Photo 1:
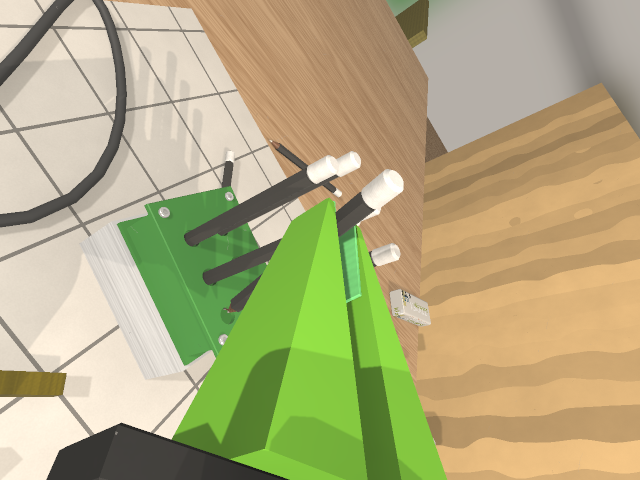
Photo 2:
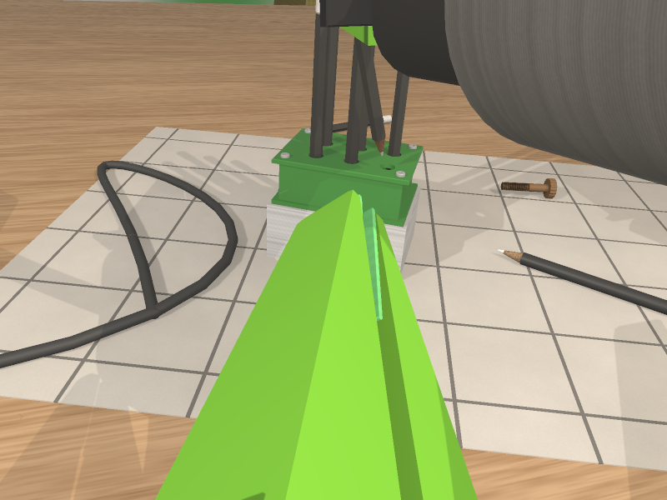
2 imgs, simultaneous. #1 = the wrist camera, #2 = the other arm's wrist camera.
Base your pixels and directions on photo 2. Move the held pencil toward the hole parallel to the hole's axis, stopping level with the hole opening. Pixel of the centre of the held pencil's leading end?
(380,170)
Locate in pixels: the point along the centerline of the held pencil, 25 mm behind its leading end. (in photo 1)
(253,291)
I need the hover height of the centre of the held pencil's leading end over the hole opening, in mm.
7.8
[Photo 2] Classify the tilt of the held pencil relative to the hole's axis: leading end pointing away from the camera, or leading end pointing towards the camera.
away
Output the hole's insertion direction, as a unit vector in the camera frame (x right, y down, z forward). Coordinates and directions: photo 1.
[-0.78, 0.31, 0.55]
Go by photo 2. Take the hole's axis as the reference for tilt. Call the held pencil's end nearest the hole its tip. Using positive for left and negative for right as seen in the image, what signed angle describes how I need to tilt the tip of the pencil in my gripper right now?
14°
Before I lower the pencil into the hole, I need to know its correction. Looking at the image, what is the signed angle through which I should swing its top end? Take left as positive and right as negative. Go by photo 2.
-14°
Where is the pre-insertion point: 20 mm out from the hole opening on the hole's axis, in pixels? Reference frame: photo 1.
(258,305)
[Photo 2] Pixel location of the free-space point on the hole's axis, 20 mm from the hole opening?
(391,129)
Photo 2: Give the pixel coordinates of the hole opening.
(387,166)
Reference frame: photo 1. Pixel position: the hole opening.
(227,315)
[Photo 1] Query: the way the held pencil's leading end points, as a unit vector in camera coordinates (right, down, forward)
[-0.57, 0.44, 0.69]
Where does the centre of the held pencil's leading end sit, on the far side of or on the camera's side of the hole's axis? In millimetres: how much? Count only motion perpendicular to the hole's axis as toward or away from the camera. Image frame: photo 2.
5.4 mm to the camera's side
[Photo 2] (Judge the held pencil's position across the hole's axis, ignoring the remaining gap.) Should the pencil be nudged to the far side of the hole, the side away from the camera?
Yes
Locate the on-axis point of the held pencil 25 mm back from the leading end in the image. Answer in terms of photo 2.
(374,110)
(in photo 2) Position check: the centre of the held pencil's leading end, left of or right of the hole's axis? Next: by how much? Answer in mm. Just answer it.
3.3 mm left
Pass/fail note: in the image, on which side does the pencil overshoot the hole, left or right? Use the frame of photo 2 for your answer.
Left
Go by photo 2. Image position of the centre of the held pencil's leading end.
(382,155)
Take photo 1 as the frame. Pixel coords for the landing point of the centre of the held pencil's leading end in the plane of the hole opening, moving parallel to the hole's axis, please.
(216,315)
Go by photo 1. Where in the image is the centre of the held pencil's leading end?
(228,312)
